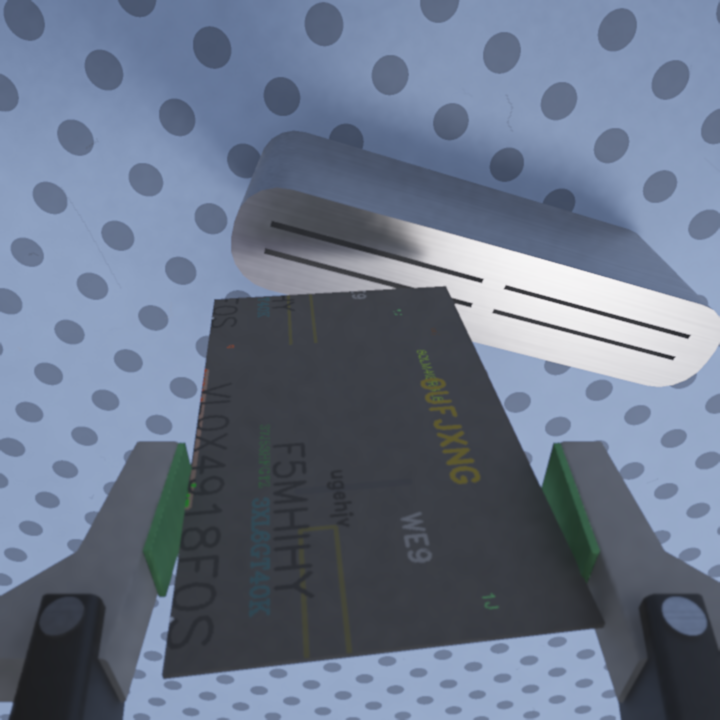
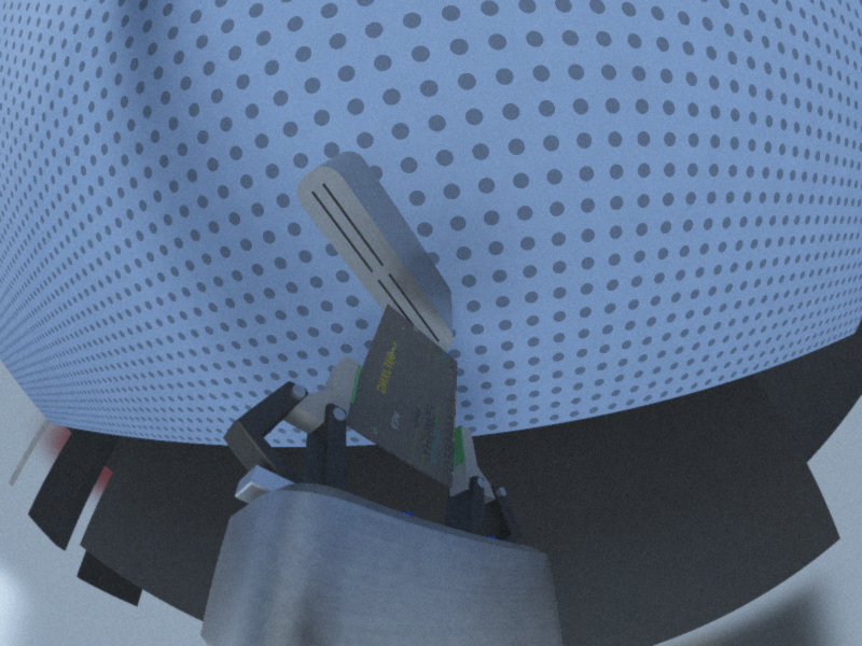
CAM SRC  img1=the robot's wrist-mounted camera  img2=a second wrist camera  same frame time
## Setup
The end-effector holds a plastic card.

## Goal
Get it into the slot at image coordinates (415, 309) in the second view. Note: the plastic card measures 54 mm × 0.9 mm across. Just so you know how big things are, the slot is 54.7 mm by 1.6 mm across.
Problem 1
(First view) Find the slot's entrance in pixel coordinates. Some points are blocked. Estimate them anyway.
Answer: [371, 279]

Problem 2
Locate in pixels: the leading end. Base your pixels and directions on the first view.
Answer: [332, 293]

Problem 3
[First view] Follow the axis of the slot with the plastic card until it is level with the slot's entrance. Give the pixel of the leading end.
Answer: [333, 270]

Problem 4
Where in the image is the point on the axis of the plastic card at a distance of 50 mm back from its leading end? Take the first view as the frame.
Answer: [357, 443]

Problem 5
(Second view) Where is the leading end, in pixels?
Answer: [423, 334]

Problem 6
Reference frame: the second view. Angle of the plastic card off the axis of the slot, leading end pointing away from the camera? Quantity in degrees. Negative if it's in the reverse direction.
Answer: +5

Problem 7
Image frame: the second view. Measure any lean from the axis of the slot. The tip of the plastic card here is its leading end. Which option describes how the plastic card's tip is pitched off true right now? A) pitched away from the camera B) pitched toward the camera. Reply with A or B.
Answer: A

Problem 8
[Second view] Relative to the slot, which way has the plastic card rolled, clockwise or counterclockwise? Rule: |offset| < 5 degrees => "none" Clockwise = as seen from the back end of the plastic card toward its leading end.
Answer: counterclockwise

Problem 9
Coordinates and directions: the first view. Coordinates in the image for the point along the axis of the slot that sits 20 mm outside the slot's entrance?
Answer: [374, 319]

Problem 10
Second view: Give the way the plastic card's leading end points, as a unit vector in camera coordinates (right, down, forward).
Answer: [0.08, -0.52, 0.85]

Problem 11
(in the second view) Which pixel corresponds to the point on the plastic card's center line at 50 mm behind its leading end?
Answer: [412, 394]

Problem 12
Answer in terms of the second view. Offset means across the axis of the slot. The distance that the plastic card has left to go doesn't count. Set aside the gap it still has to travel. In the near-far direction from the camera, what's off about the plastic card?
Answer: It's too far from the camera.

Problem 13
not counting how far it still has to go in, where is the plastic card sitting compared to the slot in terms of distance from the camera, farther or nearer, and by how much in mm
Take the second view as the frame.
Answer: farther, 8 mm

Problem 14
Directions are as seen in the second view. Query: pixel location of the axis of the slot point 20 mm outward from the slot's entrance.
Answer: [412, 331]

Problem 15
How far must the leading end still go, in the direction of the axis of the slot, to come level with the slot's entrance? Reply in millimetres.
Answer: 12 mm

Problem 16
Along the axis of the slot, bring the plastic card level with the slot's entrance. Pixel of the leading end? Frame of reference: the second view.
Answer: [424, 321]

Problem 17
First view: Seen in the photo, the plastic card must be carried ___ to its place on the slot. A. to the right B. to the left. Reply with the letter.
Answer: A

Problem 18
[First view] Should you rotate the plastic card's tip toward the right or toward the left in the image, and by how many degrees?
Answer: Toward the right, 6°

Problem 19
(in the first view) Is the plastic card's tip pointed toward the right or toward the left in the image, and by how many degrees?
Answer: Toward the left, 6°
